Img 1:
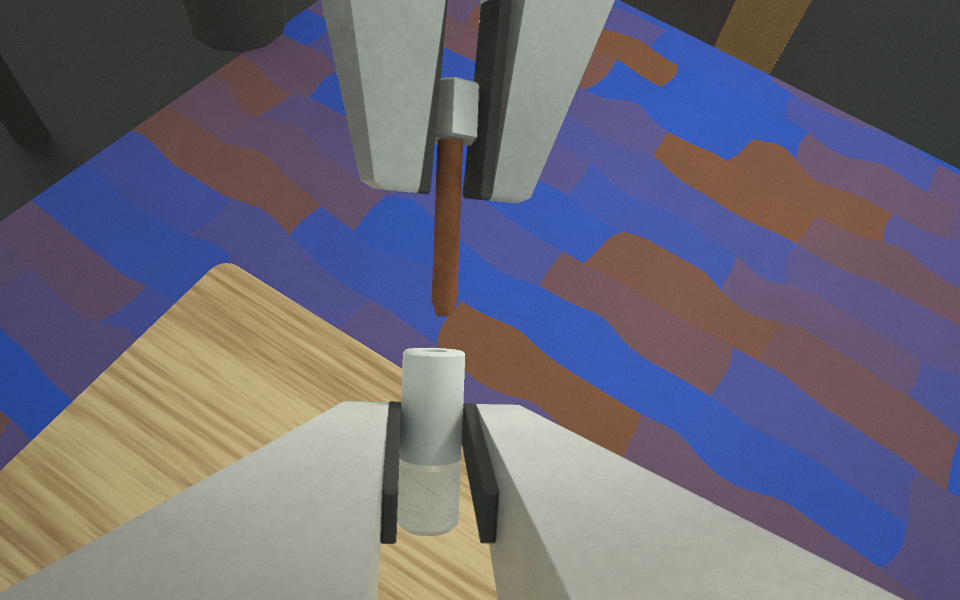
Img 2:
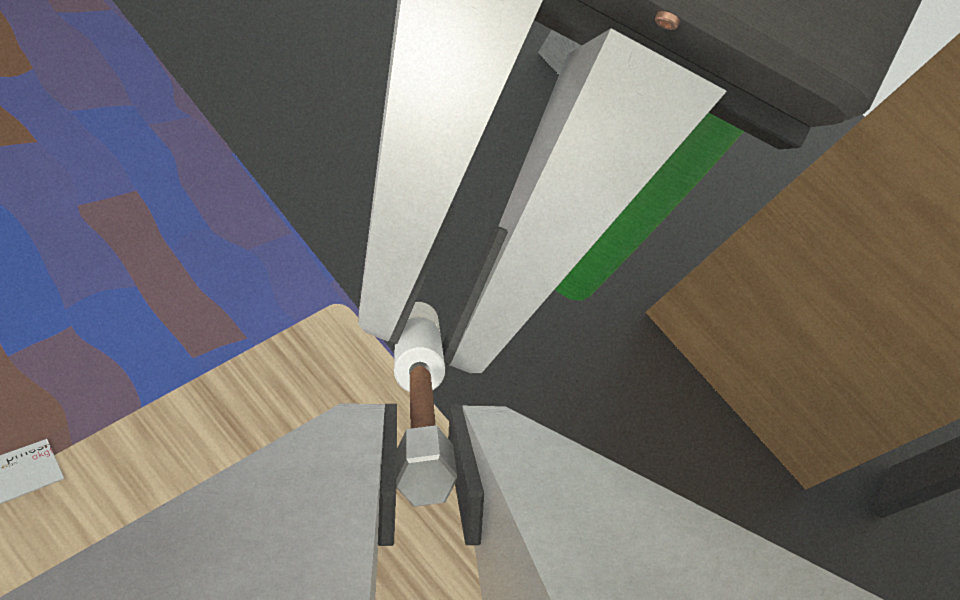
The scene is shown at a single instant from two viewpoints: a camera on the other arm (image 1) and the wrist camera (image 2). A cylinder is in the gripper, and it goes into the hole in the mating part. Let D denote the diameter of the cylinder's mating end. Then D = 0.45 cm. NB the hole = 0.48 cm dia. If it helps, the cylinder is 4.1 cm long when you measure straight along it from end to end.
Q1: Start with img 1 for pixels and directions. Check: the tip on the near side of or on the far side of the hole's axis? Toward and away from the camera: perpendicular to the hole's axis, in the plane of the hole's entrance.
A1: near side

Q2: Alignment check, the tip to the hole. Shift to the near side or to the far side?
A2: far side
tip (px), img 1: (443, 316)
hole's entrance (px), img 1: (434, 350)
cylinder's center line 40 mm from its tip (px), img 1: (452, 87)
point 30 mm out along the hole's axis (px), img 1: (440, 183)
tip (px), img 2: (419, 371)
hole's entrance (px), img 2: (419, 371)
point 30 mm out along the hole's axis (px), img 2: (423, 442)
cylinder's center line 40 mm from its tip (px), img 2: (426, 480)
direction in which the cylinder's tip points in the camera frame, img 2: [-0.11, -0.32, 0.94]
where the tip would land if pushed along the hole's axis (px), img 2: (419, 359)
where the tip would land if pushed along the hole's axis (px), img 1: (442, 352)
